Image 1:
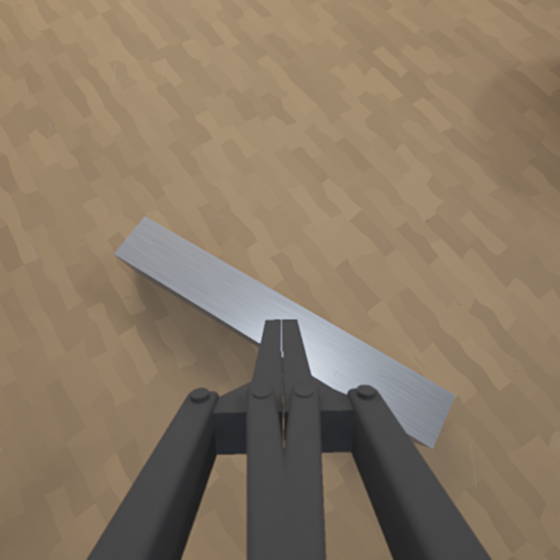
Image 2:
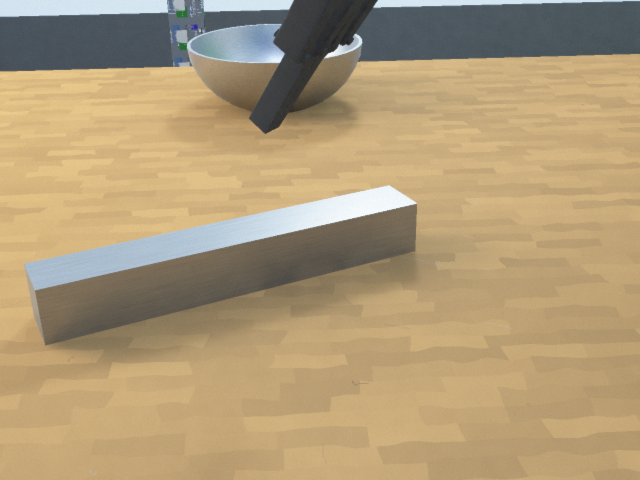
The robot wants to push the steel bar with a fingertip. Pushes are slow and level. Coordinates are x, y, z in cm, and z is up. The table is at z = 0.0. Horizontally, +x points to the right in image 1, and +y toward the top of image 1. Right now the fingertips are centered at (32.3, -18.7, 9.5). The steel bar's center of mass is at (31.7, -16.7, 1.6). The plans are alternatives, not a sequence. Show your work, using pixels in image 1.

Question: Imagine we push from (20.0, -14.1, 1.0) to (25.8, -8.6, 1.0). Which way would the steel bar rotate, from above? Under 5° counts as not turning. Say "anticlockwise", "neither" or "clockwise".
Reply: Center of mass: (273, 324)
Path: (101, 288) to (193, 217)
Looking along the push, its line passes 10.0 cm left of the center of mass.
Pushing on the left turns it clockwise.
Answer: clockwise

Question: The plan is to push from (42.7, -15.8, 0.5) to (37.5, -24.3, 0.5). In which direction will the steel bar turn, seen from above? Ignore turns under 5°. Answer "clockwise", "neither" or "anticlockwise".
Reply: Center of mass: (273, 324)
Path: (436, 313) to (370, 454)
Looking along the push, its line passes 8.9 cm left of the center of mass.
Pushing on the left turns it clockwise.
Answer: clockwise

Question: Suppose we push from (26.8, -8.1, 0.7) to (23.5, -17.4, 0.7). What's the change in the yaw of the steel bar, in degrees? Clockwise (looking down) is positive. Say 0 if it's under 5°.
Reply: Center of mass: (273, 324)
Path: (208, 211) to (148, 337)
Looking along the push, its line passes 7.5 cm right of the center of mass.
Pushing on the right turns it counterclockwise.
Answer: -40

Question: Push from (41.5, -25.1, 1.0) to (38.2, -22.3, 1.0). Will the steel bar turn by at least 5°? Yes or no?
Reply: Center of mass: (273, 324)
Path: (444, 470) to (381, 417)
The line of the push goes through the center of mass.
That leaves almost no lever to turn it.
Answer: No
